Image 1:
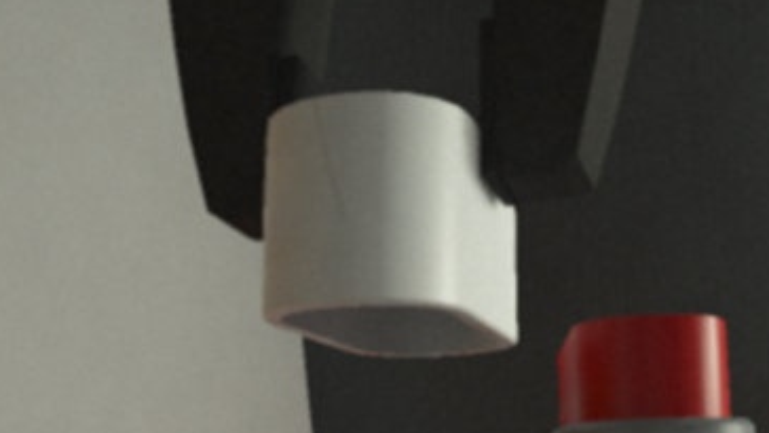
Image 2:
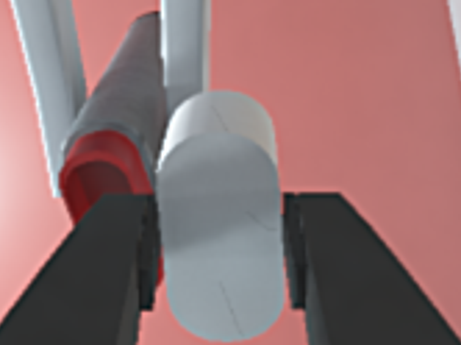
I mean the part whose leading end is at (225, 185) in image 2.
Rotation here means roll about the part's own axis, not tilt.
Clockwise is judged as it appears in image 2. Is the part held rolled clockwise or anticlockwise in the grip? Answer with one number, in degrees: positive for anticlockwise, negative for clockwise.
3
